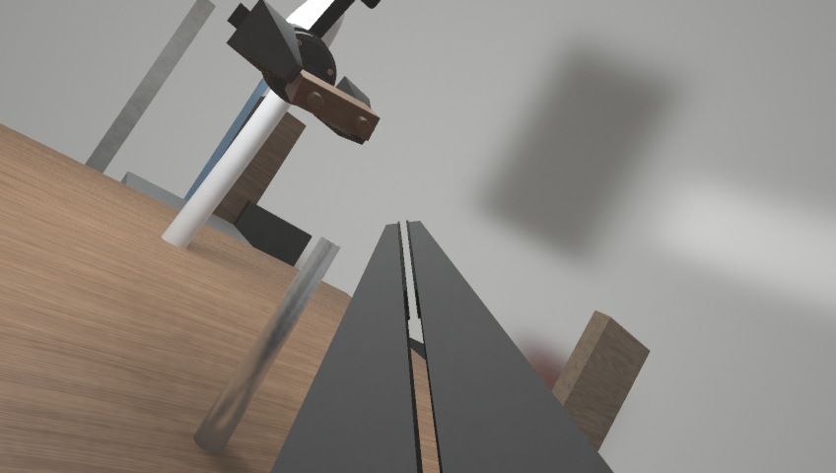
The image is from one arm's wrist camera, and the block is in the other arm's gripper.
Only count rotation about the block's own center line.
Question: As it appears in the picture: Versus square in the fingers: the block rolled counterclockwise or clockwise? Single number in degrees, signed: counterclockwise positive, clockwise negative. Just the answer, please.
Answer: +14
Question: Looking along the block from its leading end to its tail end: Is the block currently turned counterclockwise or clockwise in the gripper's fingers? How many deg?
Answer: Counterclockwise, 14 degrees
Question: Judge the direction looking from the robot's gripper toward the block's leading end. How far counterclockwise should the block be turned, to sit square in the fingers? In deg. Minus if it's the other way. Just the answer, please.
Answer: +14
